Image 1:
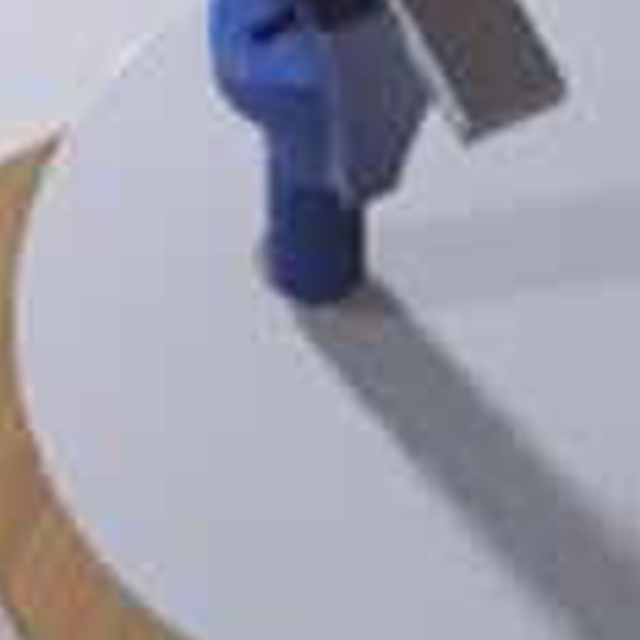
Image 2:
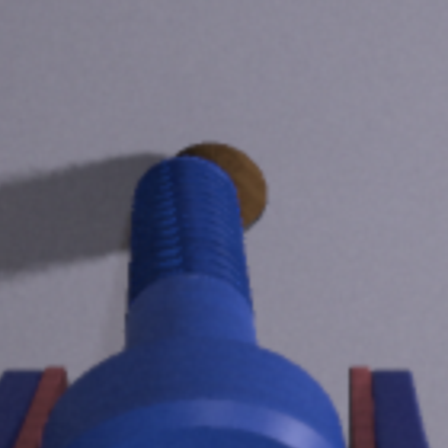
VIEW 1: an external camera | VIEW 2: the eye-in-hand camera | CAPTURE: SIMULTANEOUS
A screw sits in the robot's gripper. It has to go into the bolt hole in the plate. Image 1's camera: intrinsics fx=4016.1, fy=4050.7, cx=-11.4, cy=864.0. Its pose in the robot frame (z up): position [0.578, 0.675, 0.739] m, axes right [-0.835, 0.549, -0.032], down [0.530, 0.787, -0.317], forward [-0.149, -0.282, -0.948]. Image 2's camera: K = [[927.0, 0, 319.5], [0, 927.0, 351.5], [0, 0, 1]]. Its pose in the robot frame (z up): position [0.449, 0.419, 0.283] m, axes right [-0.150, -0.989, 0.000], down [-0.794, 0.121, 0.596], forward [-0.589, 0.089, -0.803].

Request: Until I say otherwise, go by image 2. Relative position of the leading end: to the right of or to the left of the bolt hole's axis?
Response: Left
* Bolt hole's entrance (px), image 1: [306, 257]
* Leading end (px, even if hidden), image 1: [317, 268]
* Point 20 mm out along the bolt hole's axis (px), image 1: [311, 198]
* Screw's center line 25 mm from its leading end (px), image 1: [315, 176]
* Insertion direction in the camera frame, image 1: [0.03, 0.32, 0.95]
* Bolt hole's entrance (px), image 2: [213, 192]
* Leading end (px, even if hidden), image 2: [185, 202]
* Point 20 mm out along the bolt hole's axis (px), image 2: [200, 260]
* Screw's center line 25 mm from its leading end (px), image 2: [189, 293]
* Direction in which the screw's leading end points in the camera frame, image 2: [-0.13, -0.59, 0.80]
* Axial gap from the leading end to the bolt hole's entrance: 3 mm
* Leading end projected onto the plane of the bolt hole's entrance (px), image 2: [188, 192]
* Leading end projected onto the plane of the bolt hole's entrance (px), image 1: [316, 278]
